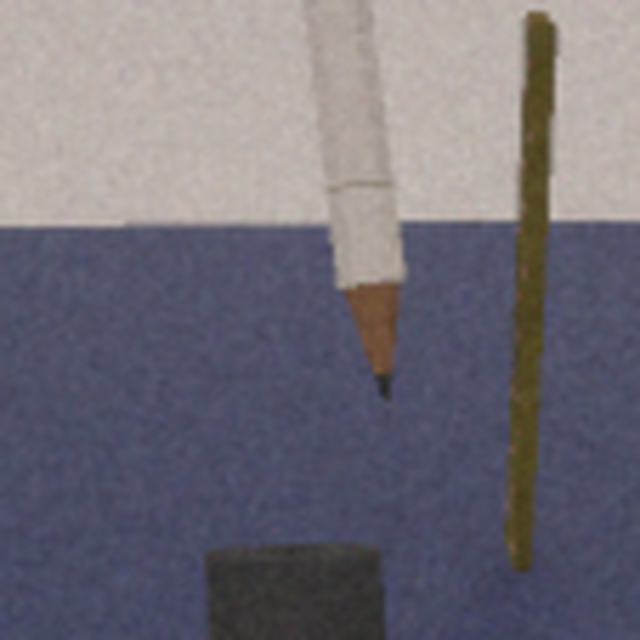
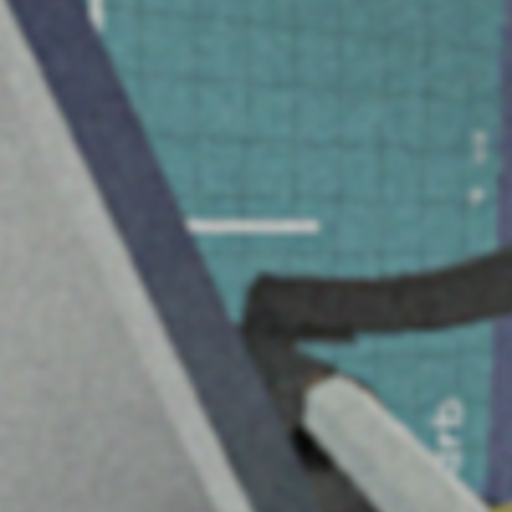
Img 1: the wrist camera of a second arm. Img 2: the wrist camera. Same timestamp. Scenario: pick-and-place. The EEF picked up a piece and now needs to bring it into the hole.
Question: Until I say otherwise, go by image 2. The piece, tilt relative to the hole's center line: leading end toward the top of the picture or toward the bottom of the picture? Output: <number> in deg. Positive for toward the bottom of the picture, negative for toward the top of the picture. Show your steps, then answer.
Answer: Leading end at [307, 378]
30 mm back along its center line: [381, 455]
If it were straight, that would be at [382, 423]
The difference has a component of 32.8 px toward the bottom of the picture
At about 10.13 px/mm, that's 32.8 / 10.13 = 3.2 mm
Its tail end leans asin(3.2 / 30) = 6° that way, so its leading end points toward the top of the picture
Answer: -6
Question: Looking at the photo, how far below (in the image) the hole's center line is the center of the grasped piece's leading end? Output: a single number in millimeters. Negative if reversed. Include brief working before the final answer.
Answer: Leading end at [307, 378], hole at [320, 443]
Gap along the axis ≈ 15.3 mm
Pushed straight in, it lands at [277, 360]
Its miss has a component of 85.5 px toward the top of the picture
Scale that way ≈ 7.99 px/mm
Offset = 85.5 / 7.99 = 10.7 mm
Answer: -10.7
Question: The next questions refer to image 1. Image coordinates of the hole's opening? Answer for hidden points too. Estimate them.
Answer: [293, 550]
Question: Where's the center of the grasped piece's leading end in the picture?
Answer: [386, 402]
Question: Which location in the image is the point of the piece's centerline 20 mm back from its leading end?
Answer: [363, 213]
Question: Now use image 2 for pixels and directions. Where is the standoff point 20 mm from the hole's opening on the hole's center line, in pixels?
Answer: [364, 475]
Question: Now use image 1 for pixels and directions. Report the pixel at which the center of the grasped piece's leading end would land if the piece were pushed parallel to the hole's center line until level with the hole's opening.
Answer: [389, 544]
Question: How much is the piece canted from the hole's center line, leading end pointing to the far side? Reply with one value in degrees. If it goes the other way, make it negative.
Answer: 0
